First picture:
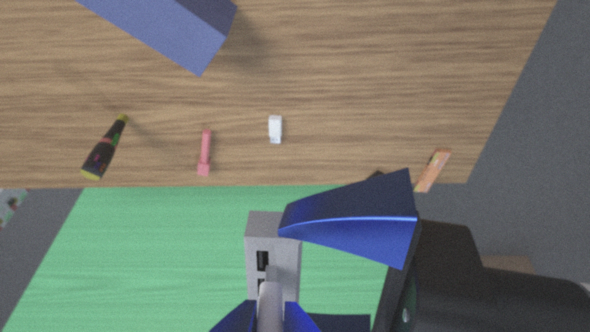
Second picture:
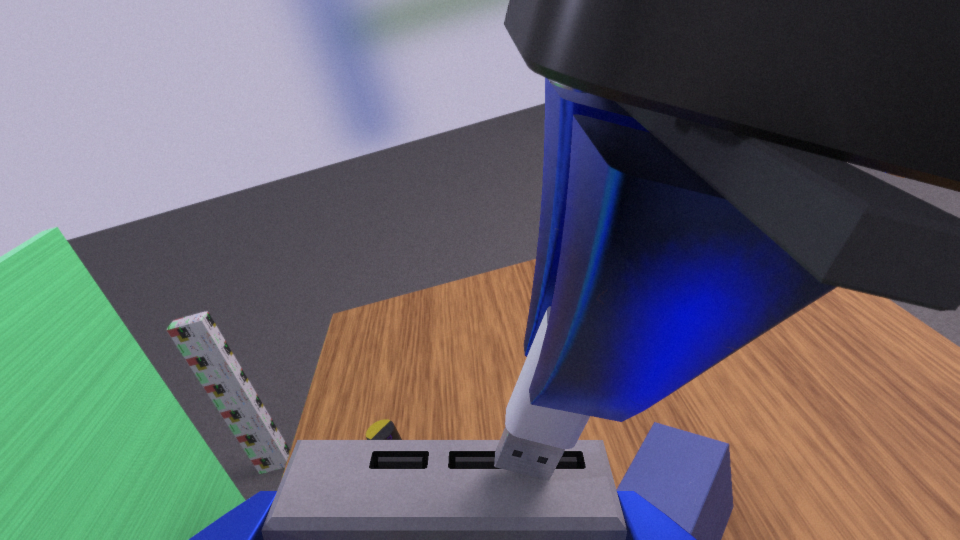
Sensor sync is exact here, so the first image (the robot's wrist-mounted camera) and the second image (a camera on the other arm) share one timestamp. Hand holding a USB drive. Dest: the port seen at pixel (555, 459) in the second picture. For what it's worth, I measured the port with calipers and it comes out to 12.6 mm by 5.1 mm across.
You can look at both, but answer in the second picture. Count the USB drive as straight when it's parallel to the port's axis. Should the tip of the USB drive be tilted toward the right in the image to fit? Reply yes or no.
yes

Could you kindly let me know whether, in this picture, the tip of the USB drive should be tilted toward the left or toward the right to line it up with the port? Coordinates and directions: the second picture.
The tip should be tilted toward the right.

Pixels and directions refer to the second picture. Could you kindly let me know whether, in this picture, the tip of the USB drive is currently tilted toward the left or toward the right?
The tip is tilted toward the left.

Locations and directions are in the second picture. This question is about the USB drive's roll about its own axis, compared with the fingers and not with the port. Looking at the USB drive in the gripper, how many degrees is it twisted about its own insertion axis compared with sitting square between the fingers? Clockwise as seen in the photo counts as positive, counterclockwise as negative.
4°

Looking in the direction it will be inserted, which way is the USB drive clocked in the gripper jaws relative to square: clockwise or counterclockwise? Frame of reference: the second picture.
Clockwise

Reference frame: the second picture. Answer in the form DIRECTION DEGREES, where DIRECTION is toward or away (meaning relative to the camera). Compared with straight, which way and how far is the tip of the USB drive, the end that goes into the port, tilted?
away 2

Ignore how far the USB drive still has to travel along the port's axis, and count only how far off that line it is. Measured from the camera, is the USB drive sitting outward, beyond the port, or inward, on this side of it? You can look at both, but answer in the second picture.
Inward

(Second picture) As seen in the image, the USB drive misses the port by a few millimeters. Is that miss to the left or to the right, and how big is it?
To the left, 7 mm

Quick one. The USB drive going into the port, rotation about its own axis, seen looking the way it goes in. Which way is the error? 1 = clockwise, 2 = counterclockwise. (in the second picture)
1
